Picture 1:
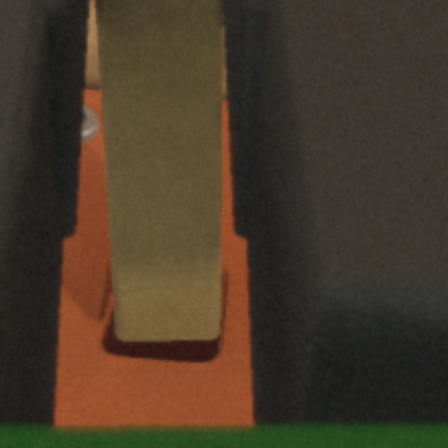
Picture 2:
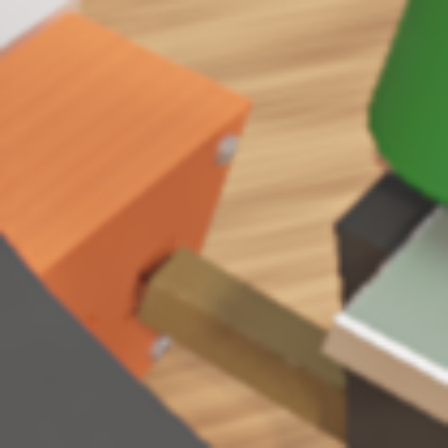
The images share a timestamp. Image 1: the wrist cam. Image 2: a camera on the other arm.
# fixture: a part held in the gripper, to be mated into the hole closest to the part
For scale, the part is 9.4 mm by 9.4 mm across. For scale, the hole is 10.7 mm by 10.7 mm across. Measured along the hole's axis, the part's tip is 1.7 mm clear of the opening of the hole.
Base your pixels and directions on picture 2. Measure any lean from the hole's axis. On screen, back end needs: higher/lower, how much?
Higher, 2°
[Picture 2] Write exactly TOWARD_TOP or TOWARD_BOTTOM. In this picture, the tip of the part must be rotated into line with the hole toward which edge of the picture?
TOWARD_BOTTOM
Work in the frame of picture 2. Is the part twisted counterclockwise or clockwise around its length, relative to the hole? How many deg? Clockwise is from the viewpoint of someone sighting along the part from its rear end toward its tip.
Counterclockwise, 6 deg
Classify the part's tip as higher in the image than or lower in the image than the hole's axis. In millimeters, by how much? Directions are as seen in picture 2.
0 mm
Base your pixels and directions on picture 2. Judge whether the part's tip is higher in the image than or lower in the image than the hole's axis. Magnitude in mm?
0 mm
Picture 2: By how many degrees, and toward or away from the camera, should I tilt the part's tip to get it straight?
4 degrees, away from the camera.
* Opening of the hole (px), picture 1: [164, 305]
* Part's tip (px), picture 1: [167, 298]
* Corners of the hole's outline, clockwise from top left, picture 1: [113, 253], [225, 263], [217, 361], [98, 350]
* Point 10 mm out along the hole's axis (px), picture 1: [164, 238]
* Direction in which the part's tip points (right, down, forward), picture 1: [0.01, 0.80, 0.60]
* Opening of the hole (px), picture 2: [151, 277]
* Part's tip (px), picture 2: [160, 282]
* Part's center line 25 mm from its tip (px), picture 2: [311, 372]
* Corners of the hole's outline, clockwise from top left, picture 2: [140, 266], [179, 233], [161, 288], [122, 322]
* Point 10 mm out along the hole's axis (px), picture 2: [210, 310]
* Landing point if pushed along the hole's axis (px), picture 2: [150, 277]
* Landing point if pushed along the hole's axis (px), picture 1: [167, 308]
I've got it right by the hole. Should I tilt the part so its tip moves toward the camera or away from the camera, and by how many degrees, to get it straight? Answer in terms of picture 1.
Tip away from the camera, 4°
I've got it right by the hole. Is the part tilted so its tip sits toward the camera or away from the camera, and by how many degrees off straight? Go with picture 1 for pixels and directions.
Tip toward the camera, 4°
